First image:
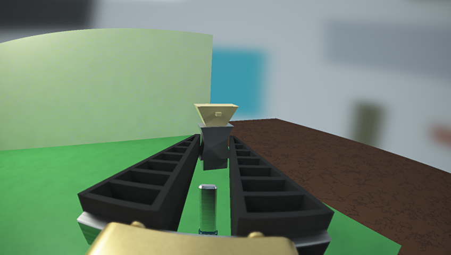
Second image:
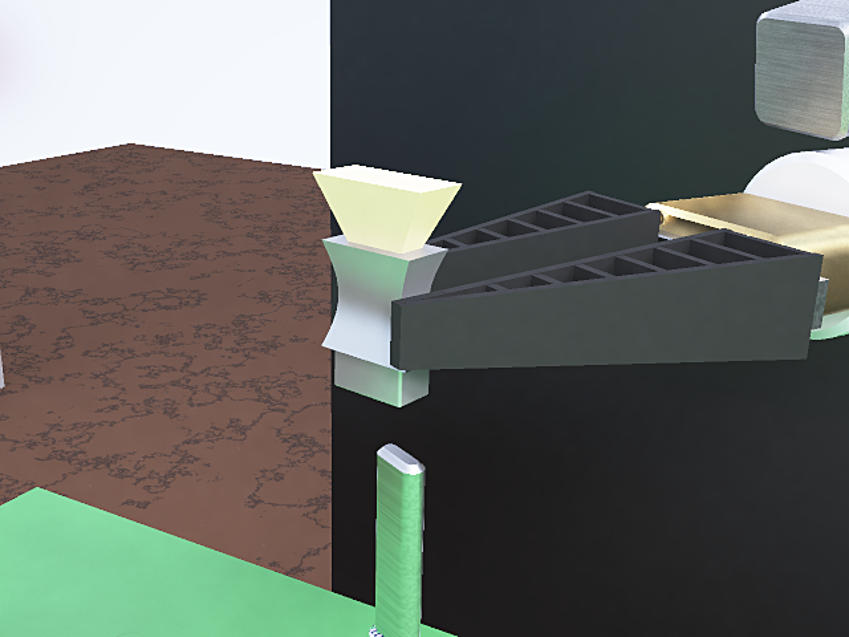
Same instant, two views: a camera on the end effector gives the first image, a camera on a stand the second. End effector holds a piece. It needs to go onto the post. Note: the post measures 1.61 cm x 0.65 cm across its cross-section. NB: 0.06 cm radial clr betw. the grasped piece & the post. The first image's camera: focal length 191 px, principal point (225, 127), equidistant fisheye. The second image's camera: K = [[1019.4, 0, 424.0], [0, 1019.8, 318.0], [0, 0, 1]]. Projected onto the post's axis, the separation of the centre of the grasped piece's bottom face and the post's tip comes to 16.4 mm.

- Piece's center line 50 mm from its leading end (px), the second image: (385, 185)
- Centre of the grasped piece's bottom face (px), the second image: (381, 389)
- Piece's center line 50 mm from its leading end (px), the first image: (215, 107)
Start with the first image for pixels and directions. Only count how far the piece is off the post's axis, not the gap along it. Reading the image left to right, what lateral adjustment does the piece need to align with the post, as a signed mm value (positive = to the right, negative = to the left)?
-4.5 mm
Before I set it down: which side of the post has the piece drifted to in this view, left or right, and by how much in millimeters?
Right, 4.5 millimeters
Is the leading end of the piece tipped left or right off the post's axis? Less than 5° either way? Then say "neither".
neither
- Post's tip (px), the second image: (401, 454)
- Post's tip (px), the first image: (208, 185)
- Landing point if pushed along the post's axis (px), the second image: (380, 450)
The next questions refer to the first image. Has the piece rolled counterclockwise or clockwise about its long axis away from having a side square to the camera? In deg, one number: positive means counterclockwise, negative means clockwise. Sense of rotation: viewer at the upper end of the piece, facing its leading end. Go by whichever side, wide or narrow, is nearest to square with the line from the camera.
17
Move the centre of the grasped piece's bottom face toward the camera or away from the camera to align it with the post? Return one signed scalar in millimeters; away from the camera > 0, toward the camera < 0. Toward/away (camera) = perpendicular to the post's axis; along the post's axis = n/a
-3.2
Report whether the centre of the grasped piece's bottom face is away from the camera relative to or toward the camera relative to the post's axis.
Away
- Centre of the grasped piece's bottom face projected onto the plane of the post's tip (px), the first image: (213, 183)
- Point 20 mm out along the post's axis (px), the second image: (402, 379)
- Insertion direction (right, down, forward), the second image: [-0.03, 0.94, 0.33]
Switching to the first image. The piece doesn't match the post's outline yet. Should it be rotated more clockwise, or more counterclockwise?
It should be rotated more clockwise.
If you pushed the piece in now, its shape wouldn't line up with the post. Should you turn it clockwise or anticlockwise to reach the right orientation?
Turn it clockwise.
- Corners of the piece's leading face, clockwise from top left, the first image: (199, 164), (223, 162), (227, 168), (202, 170)
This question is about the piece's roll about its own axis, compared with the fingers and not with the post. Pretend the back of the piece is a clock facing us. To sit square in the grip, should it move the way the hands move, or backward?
It should move the way the hands move, 19°.
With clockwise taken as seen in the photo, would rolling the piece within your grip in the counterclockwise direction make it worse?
Yes
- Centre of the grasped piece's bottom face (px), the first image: (213, 166)
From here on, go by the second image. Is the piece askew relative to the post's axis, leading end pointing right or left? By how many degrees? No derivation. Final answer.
Left, 1°
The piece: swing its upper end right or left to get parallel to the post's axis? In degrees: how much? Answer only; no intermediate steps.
Left, 1°
